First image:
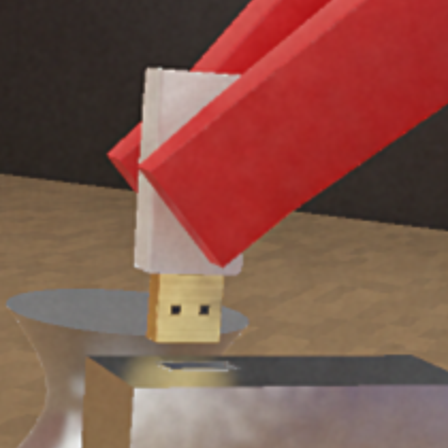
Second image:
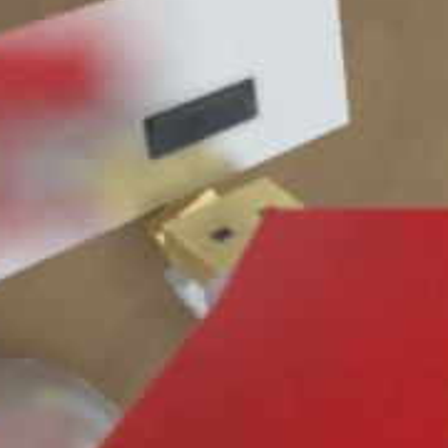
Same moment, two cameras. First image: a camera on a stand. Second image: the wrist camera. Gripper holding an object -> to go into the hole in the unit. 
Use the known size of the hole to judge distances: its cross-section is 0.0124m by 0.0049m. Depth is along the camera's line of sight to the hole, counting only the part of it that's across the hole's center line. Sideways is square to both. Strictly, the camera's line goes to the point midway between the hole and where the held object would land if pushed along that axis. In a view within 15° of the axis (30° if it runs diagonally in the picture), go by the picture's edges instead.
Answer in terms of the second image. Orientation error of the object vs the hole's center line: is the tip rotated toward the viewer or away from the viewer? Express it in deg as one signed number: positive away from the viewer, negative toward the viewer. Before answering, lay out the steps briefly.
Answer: If it were straight, the object would be seen about 42° from end-on
It's seen about 43° from end-on
Its back end leans 43 - 42 = 1° away from the viewer, so its tip points toward the viewer
Answer: -1
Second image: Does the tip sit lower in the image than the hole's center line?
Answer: Yes
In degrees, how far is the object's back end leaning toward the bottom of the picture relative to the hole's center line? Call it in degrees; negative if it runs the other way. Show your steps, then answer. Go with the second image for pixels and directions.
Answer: Tip at (217,216)
10 mm back along its center line: (273,260)
If it were straight, that would be at (273,258)
The difference has a component of 2.3 px toward the bottom of the picture
At about 10.7 px/mm, that's 2.3 / 10.7 = 0.2 mm
Its back end leans asin(0.2 / 10) = 1° that way, so its tip points toward the top of the picture
Answer: 1
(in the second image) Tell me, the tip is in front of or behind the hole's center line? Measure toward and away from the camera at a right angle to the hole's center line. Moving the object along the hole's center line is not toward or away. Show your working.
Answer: The second image: tip at (217,216), hole at (203,117)
The first image: tip at (182,340), hole at (198,365)
Let g be the gap along the axis, d the offset away from the second image's camera, and s the offset downward in the second image
s ≈ 7.2 mm
In the second image it looks 6.9 mm out along the axis: 0.63 g + 0.78 d - 0.04 s = 6.9
In the first image it looks 4.1 mm out along the axis: 0.98 g + 0.1 d + 0.18 s = 4.1
Solving: g = 2.1 mm, d = 7.5 mm
Answer: Behind
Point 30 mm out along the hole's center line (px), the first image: (212,185)
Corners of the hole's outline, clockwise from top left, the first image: (158,362), (226,362), (237,368), (169,369)
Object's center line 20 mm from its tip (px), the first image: (190,224)
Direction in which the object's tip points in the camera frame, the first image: [-0.08, 0.96, 0.28]
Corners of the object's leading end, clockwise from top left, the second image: (160,223), (265,175), (269,210), (166,260)
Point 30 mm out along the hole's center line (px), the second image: (393,241)
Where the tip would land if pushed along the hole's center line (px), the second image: (206,208)
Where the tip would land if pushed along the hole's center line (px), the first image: (181,352)
